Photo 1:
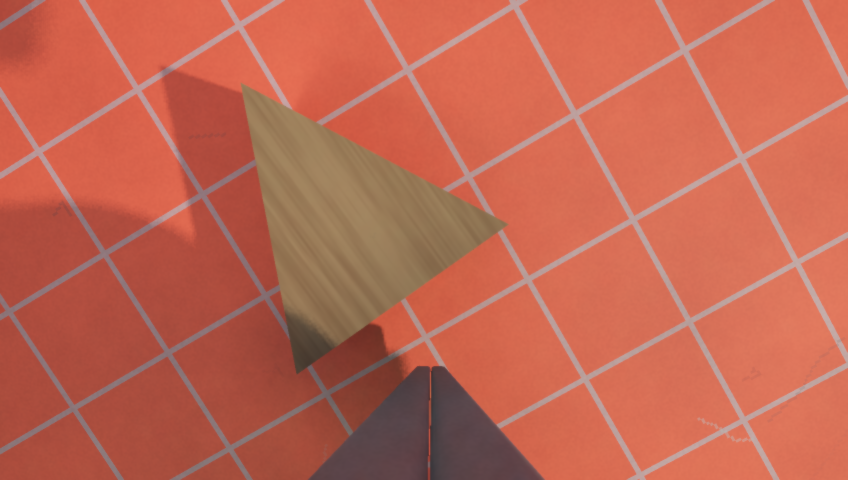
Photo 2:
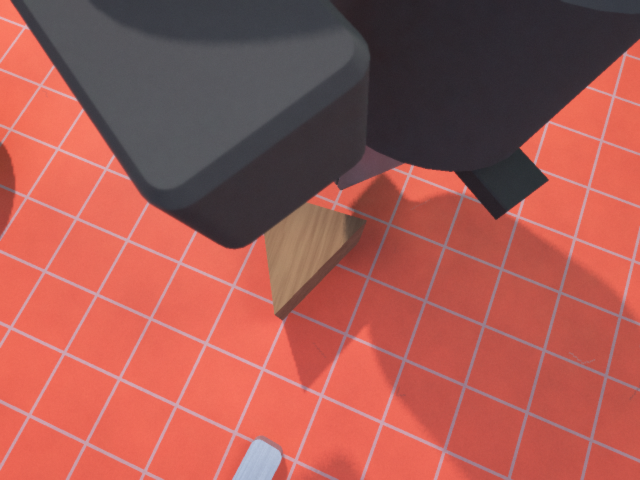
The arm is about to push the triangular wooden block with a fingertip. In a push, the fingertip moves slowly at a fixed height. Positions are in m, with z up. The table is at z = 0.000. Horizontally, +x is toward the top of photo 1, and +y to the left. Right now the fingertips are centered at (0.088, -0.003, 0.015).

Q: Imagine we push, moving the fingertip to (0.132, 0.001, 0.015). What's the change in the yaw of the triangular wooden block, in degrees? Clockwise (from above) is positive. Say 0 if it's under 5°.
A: -23
